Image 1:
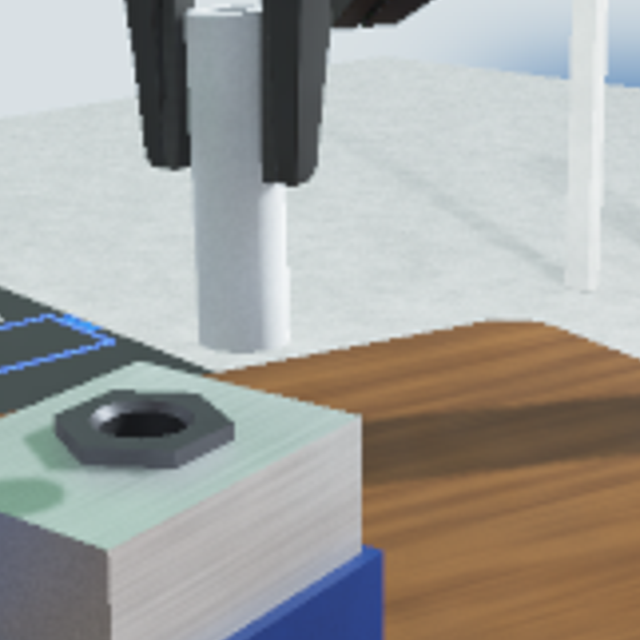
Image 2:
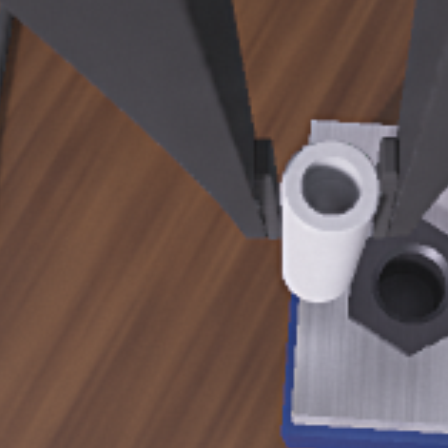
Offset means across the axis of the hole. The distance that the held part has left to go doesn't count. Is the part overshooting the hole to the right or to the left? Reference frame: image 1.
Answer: right
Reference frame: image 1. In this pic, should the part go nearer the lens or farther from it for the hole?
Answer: Farther
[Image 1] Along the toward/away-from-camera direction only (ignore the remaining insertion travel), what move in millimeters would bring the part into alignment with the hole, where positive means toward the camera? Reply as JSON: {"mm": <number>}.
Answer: {"mm": -10.3}
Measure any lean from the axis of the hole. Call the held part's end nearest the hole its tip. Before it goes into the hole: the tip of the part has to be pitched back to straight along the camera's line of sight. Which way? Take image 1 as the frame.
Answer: Away from the lens
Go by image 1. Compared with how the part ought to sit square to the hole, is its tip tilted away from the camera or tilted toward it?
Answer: Toward it
